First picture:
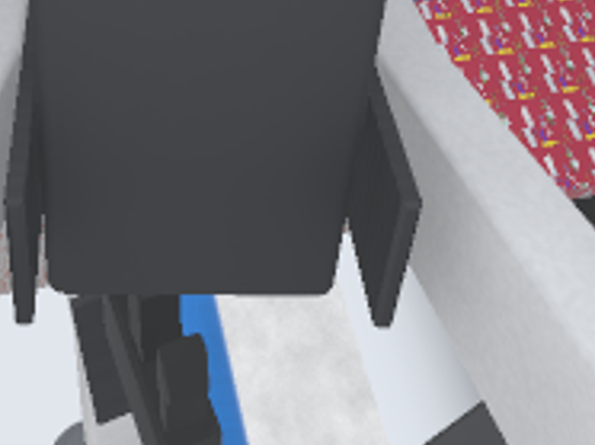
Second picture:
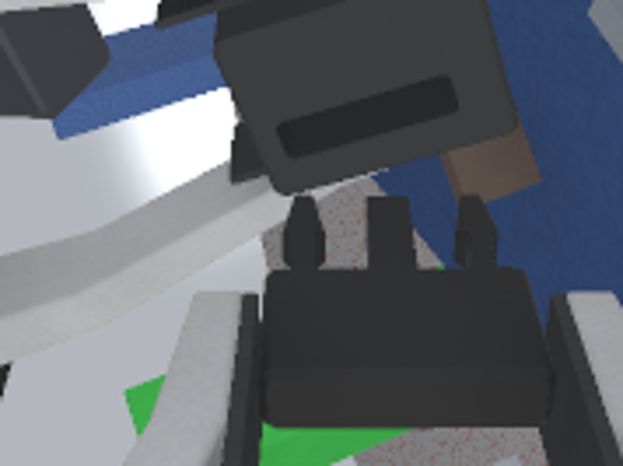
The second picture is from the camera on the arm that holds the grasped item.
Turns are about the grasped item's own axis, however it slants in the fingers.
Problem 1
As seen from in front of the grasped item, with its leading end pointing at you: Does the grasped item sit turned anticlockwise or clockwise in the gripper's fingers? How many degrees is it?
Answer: 0°
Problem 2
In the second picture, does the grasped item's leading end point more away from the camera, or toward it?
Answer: Away
